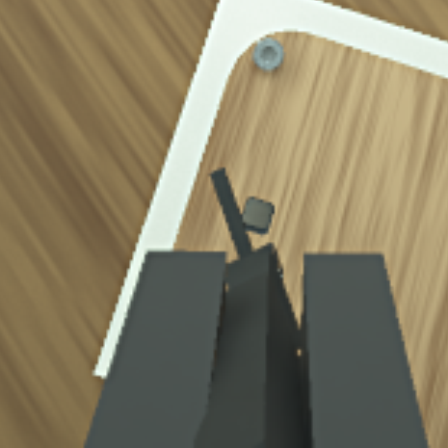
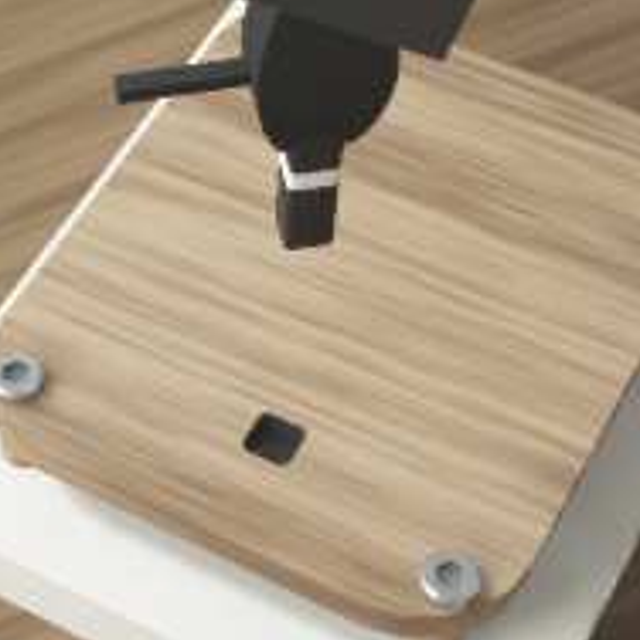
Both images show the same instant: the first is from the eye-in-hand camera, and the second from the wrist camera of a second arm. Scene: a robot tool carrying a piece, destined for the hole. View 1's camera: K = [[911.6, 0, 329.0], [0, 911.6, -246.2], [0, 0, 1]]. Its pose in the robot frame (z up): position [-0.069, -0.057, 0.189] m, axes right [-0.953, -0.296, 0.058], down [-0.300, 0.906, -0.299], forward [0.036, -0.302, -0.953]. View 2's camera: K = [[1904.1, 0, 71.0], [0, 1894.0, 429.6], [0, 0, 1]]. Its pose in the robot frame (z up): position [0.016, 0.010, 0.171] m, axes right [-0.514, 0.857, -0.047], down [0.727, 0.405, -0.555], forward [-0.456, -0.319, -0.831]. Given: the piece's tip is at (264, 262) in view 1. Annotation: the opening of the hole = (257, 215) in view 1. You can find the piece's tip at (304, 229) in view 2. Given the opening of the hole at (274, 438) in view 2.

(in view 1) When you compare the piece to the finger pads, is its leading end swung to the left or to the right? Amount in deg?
0°
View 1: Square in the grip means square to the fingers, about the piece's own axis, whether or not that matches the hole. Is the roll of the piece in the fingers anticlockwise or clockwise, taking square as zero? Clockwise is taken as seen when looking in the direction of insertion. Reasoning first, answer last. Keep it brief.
Across its leading end, its midline runs from (250, 269) to (278, 256)
Square in the fingers, that would run from (249, 262) to (279, 263)
So it's rolled about 24° anticlockwise
=> anticlockwise
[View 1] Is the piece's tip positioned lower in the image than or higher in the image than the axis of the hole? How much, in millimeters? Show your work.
Leading end at (264, 262), hole at (257, 215)
Gap along the axis ≈ 29.3 mm
Pushed straight in, it lands at (266, 221)
Its miss has a component of 6.0 px toward the bottom of the picture
Scale that way ≈ 6.68 px/mm
Offset = 6.0 / 6.68 = 0.9 mm
=> 0.9 mm lower
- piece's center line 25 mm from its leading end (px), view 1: (262, 316)
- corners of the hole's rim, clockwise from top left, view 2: (264, 411), (307, 431), (285, 466), (241, 446)
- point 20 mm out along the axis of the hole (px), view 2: (284, 310)
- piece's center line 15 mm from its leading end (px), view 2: (314, 102)
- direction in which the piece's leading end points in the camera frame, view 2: [0.05, 0.55, 0.83]
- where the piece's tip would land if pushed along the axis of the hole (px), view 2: (287, 427)
